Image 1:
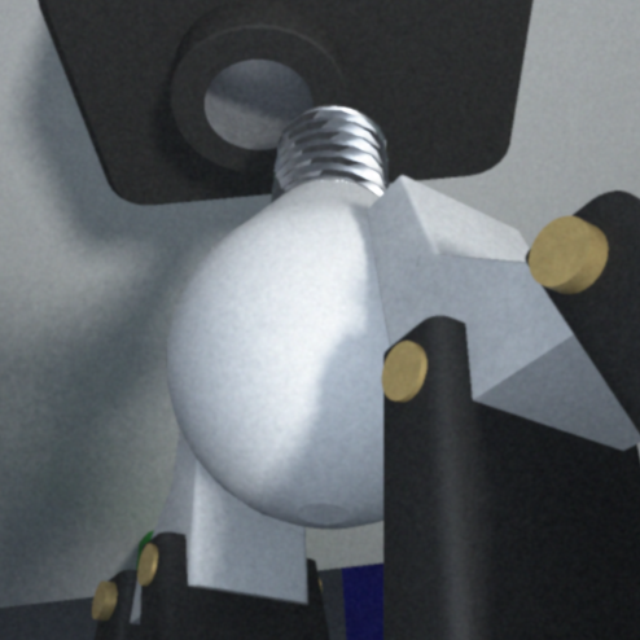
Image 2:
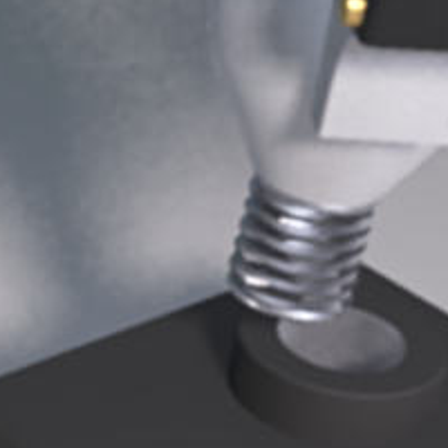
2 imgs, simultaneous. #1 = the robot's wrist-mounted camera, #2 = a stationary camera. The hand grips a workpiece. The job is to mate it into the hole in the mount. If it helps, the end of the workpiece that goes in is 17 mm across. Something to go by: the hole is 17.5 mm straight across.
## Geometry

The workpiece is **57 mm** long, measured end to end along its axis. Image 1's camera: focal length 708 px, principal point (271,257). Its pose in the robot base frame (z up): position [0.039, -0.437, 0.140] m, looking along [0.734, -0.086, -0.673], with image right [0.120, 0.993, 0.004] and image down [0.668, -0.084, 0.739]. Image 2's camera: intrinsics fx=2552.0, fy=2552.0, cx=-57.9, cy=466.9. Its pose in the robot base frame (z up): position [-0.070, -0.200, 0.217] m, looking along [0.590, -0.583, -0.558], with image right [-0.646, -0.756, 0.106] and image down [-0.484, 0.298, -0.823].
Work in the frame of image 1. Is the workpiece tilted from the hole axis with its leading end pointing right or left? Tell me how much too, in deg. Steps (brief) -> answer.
Leading end at (331,147)
50 mm back along its center line: (324,447)
If it were straight, that would be at (360,446)
The difference has a component of 35.1 px left
At about 9.42 px/mm, that's 35.1 / 9.42 = 3.7 mm
Its tail end leans asin(3.7 / 50) = 4° that way, so its leading end points right
Answer: 4° right

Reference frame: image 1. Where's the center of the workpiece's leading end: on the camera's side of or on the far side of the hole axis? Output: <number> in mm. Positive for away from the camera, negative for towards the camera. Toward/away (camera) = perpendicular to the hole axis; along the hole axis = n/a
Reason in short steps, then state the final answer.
Image 1: leading end at (331,147), hole at (258,107)
Image 2: leading end at (286,293), hole at (342,338)
Let g be the gap along the axis, d the offset away from image 1's camera, and s the offset to the right in image 1
s ≈ 11.2 mm
In image 1 it looks 5.8 mm out along the axis: 0.58 g + 0.81 d - 0.07 s = 5.8
In image 2 it looks 4.1 mm out along the axis: 0.87 g + 0.31 d - 0.38 s = 4.1
Solving: g = 9.0 mm, d = 1.7 mm
Answer: +1.7

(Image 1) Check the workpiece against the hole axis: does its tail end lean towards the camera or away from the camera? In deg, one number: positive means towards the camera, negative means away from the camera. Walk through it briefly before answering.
If it were straight, the workpiece would be seen about 39° from end-on
It's seen about 39° from end-on
Its tail end leans 39 - 39 = 0°
Answer: 0

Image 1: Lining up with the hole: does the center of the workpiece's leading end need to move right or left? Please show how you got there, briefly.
Leading end at (331,147), hole at (258,107)
Gap along the axis ≈ 9.1 mm
Pushed straight in, it lands at (328,111)
Its miss has a component of 69.1 px right
Scale that way ≈ 6.19 px/mm
Offset = 69.1 / 6.19 = 11.2 mm
Answer: left
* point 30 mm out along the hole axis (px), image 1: (256,241)
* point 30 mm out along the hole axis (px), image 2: (387,139)
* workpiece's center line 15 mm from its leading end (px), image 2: (314,190)
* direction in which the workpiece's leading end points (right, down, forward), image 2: [-0.16, 0.84, 0.51]
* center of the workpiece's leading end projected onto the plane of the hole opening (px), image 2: (274,352)
